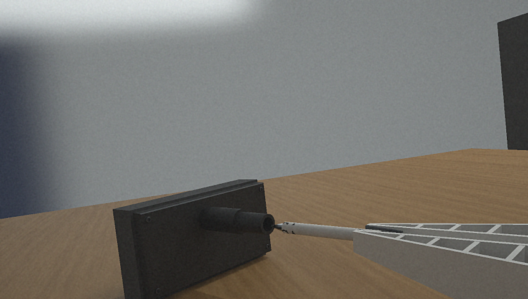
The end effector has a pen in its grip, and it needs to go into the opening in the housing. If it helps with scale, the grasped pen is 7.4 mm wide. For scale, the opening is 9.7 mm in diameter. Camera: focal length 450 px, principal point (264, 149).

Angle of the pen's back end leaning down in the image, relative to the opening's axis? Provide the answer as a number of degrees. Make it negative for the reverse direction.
0
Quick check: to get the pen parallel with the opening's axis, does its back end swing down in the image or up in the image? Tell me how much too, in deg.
0 deg
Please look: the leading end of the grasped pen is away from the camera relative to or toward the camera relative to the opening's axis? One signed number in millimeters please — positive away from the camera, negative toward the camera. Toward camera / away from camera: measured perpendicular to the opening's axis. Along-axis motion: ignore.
0
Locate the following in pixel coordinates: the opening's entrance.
(268, 224)
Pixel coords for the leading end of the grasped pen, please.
(271, 226)
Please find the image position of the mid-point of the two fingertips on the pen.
(361, 237)
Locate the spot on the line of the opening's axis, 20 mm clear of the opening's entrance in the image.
(290, 226)
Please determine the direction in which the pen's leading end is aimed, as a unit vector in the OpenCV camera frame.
[-0.72, 0.04, 0.69]
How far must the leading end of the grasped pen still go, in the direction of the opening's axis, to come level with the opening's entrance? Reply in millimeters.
3 mm
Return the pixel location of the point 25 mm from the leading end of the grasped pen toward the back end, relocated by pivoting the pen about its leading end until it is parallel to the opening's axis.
(299, 229)
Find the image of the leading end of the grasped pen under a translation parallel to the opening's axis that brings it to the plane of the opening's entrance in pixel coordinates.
(268, 225)
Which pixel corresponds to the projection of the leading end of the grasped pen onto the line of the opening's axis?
(270, 224)
